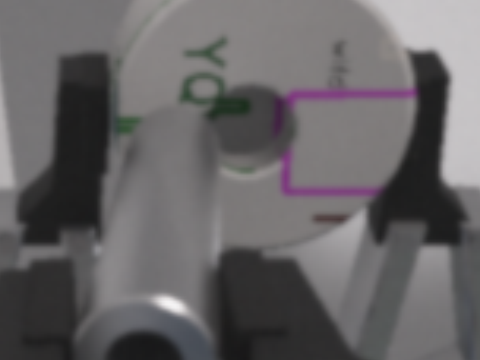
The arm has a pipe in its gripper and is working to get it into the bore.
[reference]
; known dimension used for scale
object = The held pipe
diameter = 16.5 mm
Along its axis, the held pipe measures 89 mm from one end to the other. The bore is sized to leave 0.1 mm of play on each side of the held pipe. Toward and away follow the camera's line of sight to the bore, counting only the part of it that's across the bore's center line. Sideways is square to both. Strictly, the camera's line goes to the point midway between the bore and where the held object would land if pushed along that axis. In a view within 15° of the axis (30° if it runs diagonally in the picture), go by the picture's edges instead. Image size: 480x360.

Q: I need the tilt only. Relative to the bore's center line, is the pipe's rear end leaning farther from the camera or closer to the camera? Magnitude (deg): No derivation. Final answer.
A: 5.3° closer

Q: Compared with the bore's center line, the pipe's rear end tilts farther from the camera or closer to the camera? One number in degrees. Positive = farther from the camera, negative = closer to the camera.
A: -5.3

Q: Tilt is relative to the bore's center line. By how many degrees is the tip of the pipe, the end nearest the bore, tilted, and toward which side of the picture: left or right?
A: 5.1° to the right

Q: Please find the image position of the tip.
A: (174, 150)

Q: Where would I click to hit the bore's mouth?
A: (249, 131)

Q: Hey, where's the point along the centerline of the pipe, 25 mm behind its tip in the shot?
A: (168, 191)

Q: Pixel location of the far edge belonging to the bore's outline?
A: (262, 172)

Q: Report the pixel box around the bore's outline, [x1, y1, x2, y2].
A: [203, 87, 296, 174]

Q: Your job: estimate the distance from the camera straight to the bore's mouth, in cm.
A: 21.7 cm

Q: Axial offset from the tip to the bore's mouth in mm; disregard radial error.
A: 2 mm

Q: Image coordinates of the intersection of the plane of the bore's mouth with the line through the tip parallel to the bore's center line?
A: (173, 146)
